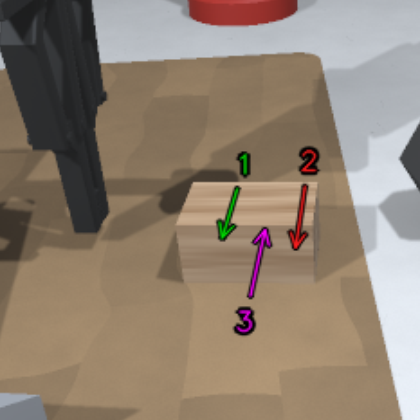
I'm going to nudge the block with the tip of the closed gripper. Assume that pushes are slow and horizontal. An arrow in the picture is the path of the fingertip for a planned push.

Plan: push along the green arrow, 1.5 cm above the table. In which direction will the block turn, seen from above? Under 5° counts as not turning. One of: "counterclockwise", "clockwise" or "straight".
counterclockwise
